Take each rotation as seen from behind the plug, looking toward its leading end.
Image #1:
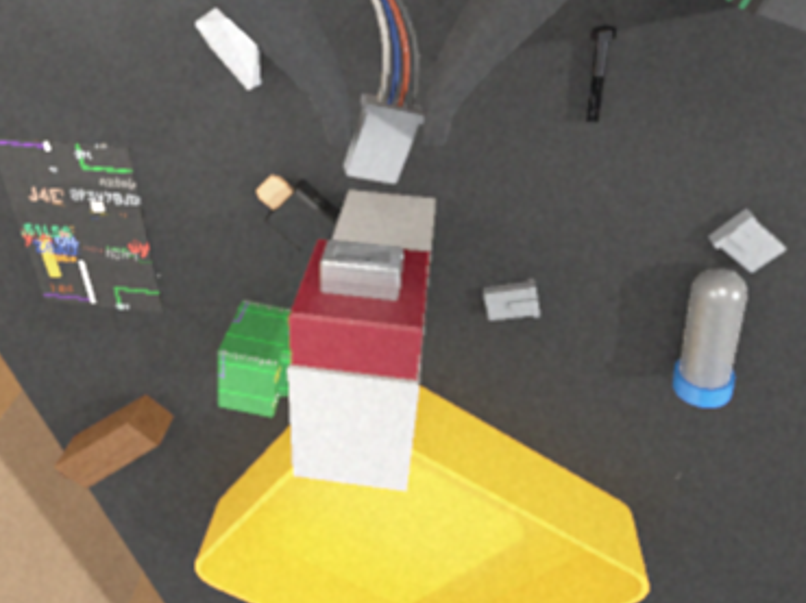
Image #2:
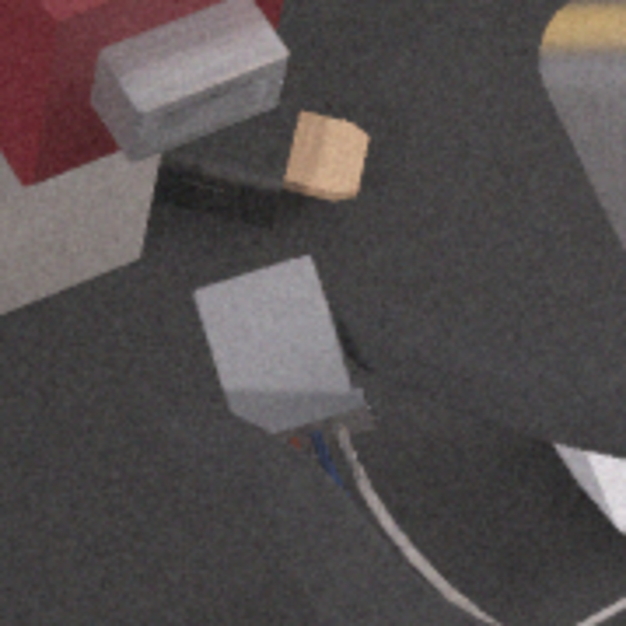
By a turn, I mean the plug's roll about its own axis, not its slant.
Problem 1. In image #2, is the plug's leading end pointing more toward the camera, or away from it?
away
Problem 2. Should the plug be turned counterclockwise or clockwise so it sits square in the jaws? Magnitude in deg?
clockwise, 12°
